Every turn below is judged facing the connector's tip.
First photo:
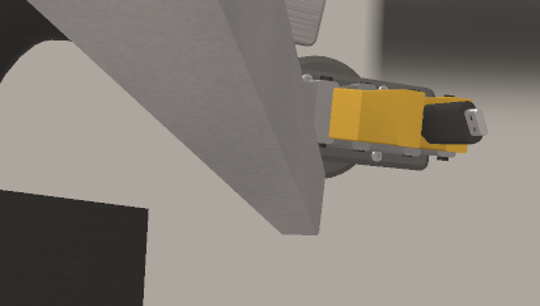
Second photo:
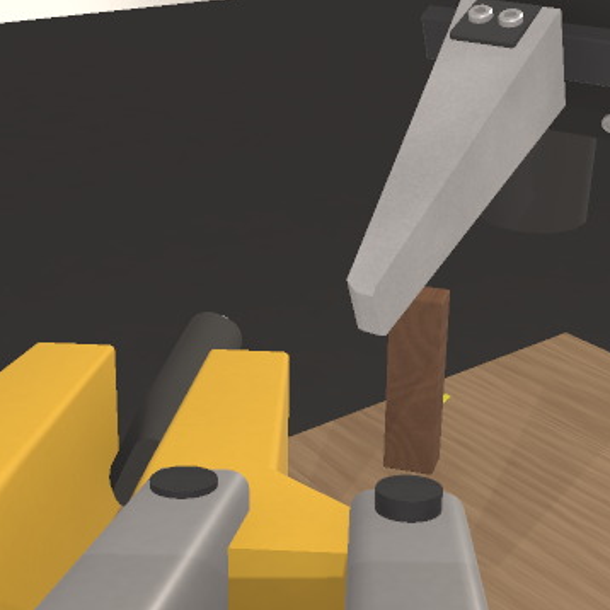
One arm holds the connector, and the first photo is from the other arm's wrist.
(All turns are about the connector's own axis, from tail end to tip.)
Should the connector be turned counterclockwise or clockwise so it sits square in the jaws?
Clockwise
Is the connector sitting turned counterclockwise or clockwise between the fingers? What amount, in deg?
25.5° counterclockwise
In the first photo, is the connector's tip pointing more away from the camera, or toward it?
Toward
